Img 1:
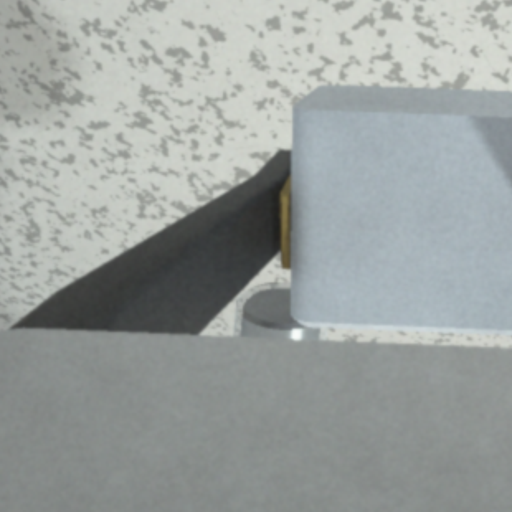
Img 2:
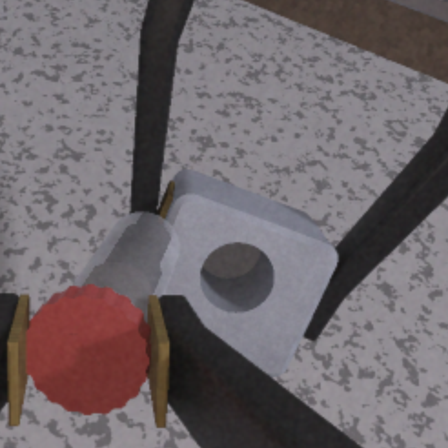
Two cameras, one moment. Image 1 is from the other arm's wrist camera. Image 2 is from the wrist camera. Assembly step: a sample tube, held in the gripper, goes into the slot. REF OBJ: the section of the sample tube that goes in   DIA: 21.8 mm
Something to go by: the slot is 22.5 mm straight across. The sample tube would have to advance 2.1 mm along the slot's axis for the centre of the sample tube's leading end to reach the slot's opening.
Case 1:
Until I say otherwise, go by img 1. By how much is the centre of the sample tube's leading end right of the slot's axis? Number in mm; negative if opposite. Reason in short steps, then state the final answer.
Tip at [283, 301], slot at [412, 298]
Gap along the axis ≈ 2.1 mm
Pushed straight in, it lands at [284, 293]
Its miss has a component of 128.7 px left
Scale that way ≈ 4.29 px/mm
Offset = 128.7 / 4.29 = 30.0 mm
=> -30.0
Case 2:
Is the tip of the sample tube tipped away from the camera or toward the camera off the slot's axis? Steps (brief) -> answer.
Tip at [283, 301]
10 mm back along its center line: [279, 339]
If it were straight, that would be at [283, 341]
The difference has a component of 1.7 px away from the camera
At about 1.98 px/mm, that's 1.7 / 1.98 = 0.9 mm
Its rear end leans asin(0.9 / 10) = 5° that way, so its tip points toward the camera
=> toward
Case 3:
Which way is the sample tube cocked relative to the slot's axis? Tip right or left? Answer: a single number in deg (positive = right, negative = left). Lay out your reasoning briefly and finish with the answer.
Tip at [283, 301]
10 mm back along its center line: [279, 339]
If it were straight, that would be at [283, 341]
The difference has a component of 4.2 px left
At about 4.26 px/mm, that's 4.2 / 4.26 = 1.0 mm
Its rear end leans asin(1.0 / 10) = 6° that way, so its tip points right
=> 6
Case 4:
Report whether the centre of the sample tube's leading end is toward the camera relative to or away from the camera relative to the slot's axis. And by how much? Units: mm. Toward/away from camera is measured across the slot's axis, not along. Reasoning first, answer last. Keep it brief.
Img 1: tip at [283, 301], slot at [412, 298]
Img 2: tip at [143, 245], slot at [237, 278]
Let g be the gap along the axis, d the offset away from img 1's camera, and s the offset to the right in img 1
s ≈ -30.0 mm
In img 1 it looks 1.9 mm out along the axis: 0.92 g - 0.39 d - 0.04 s = 1.9
In img 2 it looks -16.5 mm out along the axis: 0.31 g + 0.7 d + 0.65 s = -16.5
Solving: g = 2.2 mm, d = 3.3 mm
=> 3.3 mm away
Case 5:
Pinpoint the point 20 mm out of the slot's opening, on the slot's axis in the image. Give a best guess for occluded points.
[409, 378]
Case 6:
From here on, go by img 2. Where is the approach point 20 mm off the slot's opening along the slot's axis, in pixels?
[242, 299]
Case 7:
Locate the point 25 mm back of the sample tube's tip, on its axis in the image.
[129, 272]
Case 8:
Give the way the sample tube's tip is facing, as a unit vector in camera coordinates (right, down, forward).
[0.22, -0.30, 0.93]
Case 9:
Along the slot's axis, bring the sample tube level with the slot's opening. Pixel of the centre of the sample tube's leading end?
[144, 244]
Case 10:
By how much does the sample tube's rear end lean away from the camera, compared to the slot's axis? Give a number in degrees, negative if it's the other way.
1
